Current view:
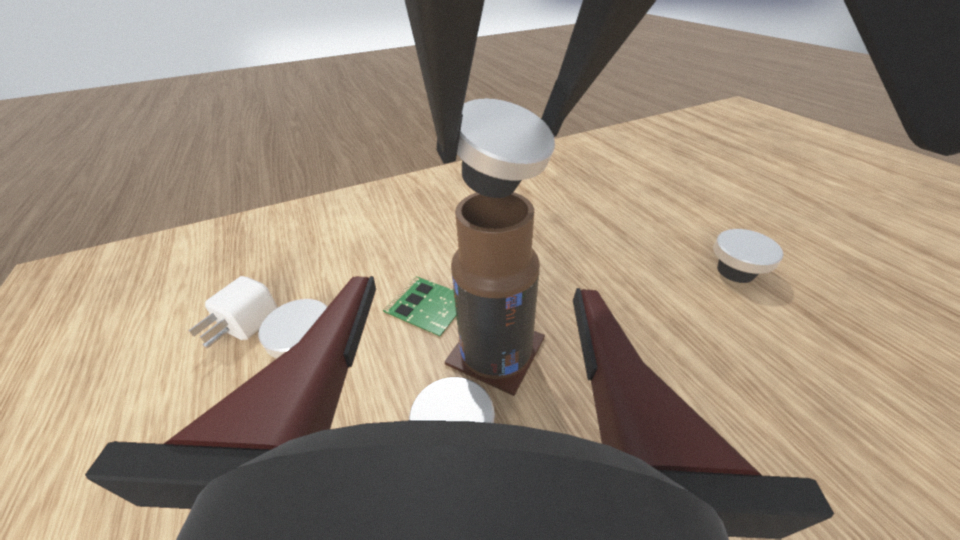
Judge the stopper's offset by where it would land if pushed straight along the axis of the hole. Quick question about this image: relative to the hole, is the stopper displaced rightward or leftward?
It's displaced leftward.

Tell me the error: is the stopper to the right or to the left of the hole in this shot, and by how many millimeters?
To the left, 2.4 millimeters

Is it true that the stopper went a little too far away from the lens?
Yes

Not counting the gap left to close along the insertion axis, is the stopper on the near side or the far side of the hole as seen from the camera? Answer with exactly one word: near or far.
far

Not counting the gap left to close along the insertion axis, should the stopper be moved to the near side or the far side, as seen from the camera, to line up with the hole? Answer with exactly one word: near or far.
near

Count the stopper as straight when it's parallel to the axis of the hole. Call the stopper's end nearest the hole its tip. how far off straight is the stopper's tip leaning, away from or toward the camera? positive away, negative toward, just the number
+10.6°

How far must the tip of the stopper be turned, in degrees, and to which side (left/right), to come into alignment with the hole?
15.6 degrees, right

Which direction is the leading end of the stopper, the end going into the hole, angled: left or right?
left

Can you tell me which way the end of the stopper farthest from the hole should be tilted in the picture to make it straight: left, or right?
Left
